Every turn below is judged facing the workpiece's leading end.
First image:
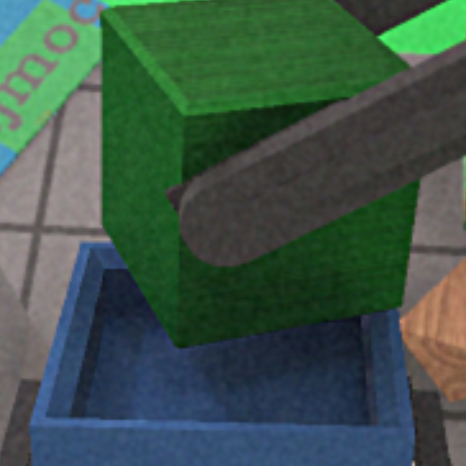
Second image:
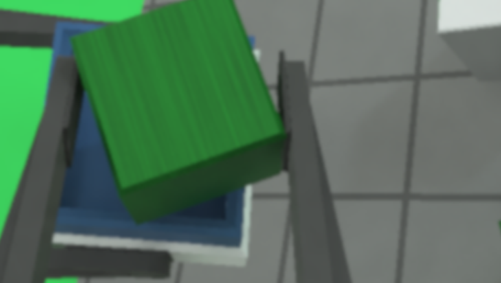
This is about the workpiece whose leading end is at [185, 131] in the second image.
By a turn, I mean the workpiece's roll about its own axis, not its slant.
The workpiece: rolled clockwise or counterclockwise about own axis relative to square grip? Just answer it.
clockwise
